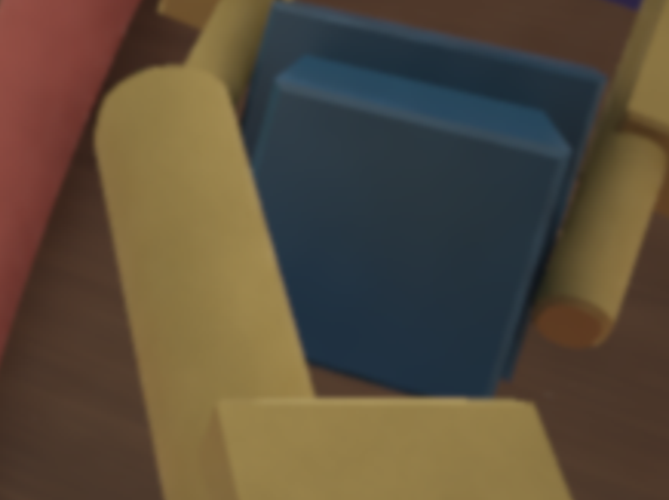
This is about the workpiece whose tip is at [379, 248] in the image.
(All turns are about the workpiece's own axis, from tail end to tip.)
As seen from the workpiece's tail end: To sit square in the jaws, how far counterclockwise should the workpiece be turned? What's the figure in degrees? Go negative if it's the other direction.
9
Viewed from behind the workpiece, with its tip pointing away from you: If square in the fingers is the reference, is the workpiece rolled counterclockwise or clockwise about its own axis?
Clockwise
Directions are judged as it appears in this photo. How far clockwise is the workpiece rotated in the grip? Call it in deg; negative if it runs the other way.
-9
